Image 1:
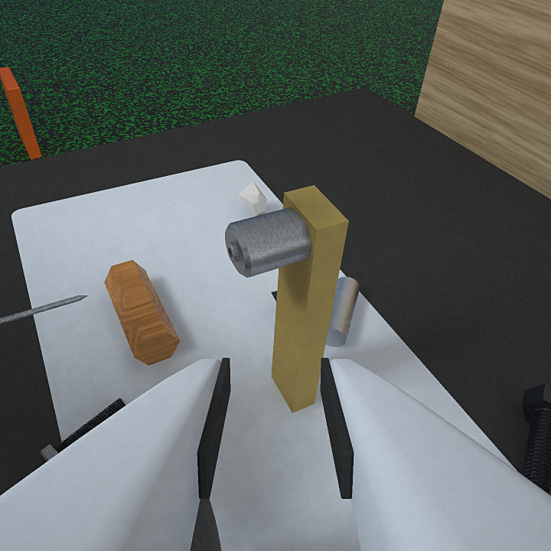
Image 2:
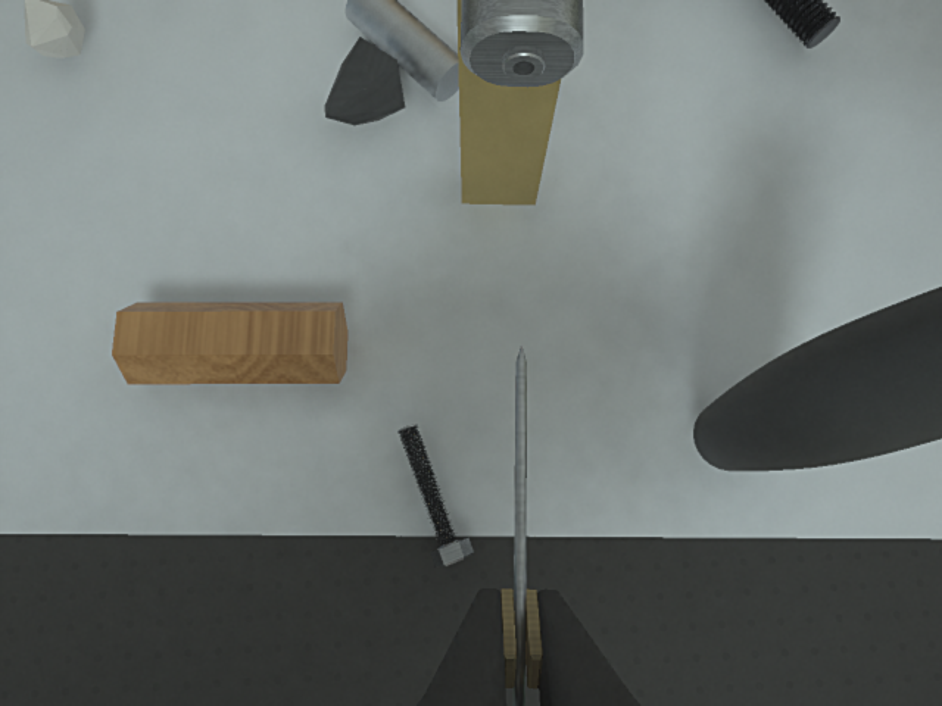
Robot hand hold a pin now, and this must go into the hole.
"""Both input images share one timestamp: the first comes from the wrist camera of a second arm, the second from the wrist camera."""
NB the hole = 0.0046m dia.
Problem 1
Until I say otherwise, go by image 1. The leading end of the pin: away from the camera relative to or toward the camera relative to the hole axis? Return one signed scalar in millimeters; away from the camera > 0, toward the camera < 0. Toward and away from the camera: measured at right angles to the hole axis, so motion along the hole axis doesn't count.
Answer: +1

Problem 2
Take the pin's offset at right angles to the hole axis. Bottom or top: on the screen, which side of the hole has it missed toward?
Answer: bottom
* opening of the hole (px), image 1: [230, 252]
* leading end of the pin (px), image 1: [87, 295]
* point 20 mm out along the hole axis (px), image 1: [185, 265]
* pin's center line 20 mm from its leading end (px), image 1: [32, 311]
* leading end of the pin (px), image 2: [521, 346]
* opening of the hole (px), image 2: [523, 68]
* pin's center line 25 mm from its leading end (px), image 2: [520, 479]
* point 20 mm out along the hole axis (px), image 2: [523, 155]
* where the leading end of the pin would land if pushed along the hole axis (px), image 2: [523, 71]
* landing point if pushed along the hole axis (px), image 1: [230, 254]

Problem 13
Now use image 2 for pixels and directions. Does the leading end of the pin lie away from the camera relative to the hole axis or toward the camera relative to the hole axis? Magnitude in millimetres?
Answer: away, 1 mm
